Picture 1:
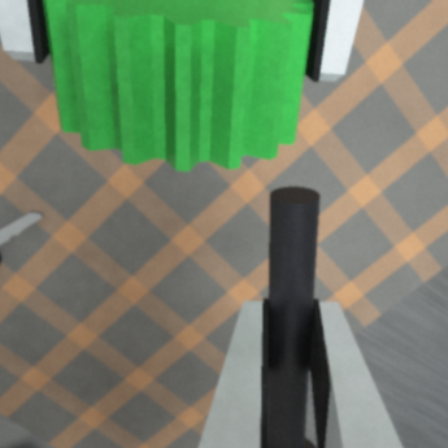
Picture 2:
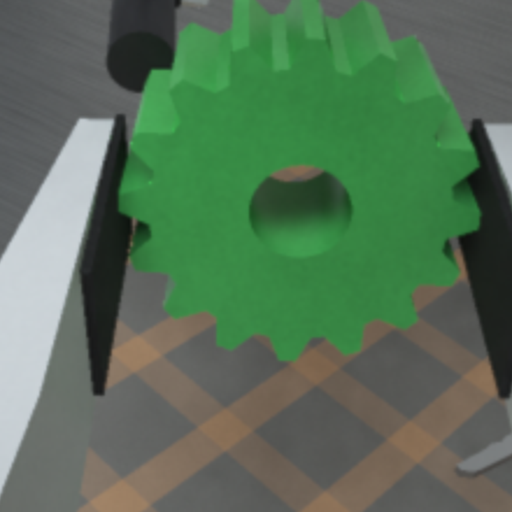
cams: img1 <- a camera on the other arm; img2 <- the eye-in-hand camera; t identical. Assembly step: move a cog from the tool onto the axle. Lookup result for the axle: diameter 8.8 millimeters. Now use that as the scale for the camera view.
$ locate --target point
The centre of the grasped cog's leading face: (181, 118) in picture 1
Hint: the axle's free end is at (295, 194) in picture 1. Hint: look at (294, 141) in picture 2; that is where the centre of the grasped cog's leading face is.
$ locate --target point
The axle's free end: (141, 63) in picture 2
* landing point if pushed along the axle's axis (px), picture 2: (284, 91)
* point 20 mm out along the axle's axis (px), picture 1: (299, 68)
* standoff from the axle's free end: 1.2 cm

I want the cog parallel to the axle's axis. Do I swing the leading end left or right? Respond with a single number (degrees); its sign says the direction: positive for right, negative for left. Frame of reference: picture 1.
+5
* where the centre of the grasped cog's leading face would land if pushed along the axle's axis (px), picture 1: (186, 191)
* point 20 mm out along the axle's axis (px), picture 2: (137, 149)
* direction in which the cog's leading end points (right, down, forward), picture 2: [-0.02, -0.45, 0.89]

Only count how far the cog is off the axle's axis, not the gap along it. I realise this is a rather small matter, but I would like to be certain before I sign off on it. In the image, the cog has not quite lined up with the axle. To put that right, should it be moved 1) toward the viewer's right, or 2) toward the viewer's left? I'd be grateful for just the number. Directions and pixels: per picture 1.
1
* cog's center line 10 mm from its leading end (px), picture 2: (297, 177)
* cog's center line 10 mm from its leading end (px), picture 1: (181, 52)

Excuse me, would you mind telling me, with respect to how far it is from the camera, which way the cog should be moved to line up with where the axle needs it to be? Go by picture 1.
Nearer the camera

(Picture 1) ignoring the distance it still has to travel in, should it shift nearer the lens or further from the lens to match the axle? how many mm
nearer the lens, 2 mm

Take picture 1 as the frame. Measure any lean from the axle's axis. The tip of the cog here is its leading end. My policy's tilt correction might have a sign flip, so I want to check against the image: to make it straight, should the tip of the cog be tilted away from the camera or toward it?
The tip should be tilted toward the camera.

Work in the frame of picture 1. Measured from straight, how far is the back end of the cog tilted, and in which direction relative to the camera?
8°, toward the camera
